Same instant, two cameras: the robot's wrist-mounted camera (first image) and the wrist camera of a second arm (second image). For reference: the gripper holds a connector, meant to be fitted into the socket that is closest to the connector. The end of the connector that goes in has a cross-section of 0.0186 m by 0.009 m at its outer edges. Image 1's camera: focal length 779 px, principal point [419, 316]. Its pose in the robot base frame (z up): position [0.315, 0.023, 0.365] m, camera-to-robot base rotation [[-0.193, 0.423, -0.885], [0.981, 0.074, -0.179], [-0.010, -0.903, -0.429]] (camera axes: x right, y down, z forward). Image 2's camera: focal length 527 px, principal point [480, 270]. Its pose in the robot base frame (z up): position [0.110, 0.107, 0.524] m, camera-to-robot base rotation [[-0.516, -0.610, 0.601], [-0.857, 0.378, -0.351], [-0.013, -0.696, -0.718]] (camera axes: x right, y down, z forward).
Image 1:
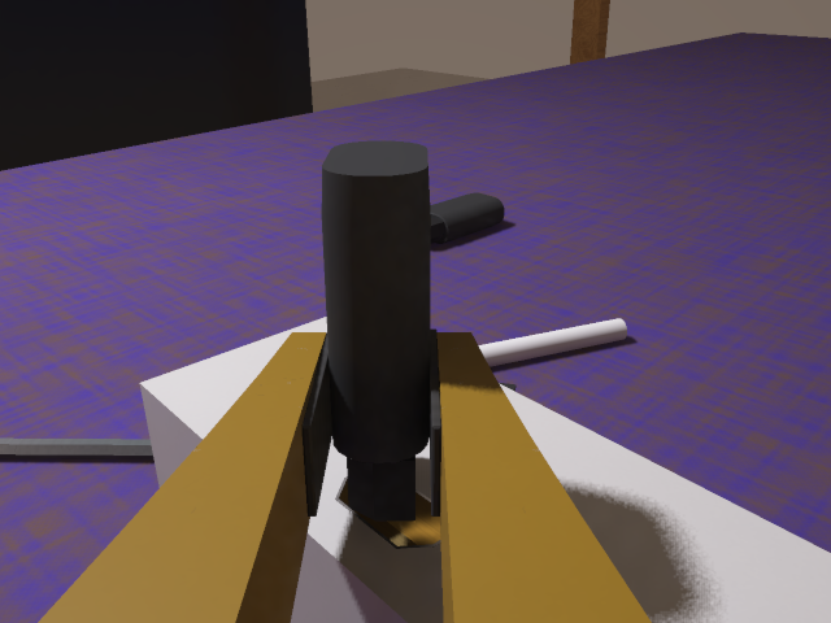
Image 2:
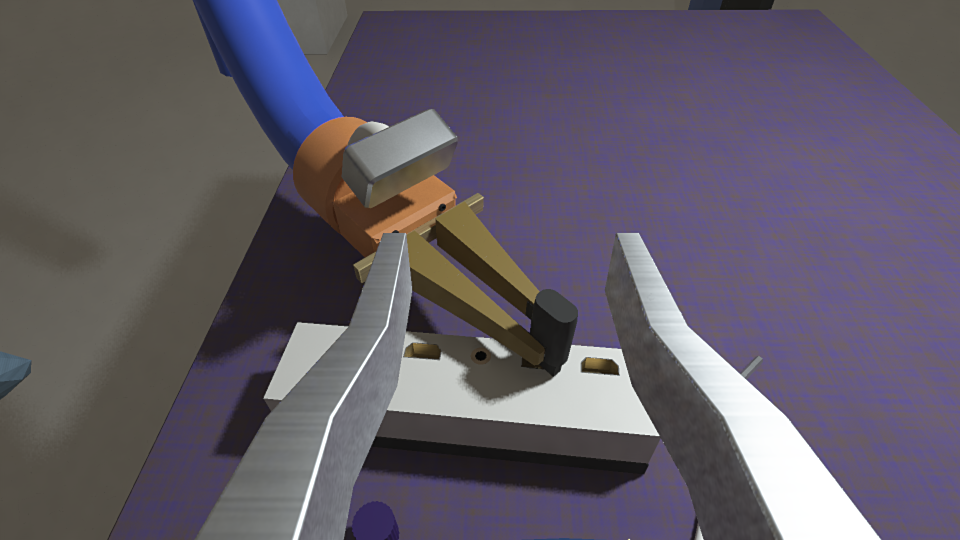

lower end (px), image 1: [384, 480]
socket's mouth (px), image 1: [392, 507]
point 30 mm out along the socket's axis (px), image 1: [386, 313]
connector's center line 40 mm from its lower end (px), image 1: [378, 206]
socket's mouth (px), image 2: [539, 360]
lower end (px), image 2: [545, 360]
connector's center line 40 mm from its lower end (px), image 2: [555, 313]
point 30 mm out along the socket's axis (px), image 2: [544, 325]
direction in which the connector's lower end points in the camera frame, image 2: [-0.01, 0.67, 0.75]
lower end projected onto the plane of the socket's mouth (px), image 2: [545, 363]
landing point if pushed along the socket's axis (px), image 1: [384, 493]

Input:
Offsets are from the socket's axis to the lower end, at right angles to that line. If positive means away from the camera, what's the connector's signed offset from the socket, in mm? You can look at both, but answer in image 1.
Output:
+3.0 mm

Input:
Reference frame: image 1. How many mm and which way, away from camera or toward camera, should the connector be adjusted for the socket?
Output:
3.0 mm toward the camera.

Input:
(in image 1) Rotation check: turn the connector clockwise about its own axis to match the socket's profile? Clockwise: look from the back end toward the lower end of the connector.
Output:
no

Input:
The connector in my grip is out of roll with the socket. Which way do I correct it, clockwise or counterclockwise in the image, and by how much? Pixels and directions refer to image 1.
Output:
Counterclockwise, by 41.5°.

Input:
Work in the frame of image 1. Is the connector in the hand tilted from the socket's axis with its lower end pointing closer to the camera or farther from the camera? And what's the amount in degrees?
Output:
closer, 2.6 deg

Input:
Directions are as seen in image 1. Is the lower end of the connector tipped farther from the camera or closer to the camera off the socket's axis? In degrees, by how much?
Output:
closer, 2.6 deg

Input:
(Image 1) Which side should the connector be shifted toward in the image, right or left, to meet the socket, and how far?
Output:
Right, 1.1 mm

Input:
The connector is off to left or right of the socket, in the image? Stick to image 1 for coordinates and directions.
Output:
Left

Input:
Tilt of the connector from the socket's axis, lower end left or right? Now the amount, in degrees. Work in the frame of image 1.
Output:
left, 0.7 deg

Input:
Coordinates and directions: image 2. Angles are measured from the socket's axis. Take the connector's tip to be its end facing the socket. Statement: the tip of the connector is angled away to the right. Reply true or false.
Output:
false
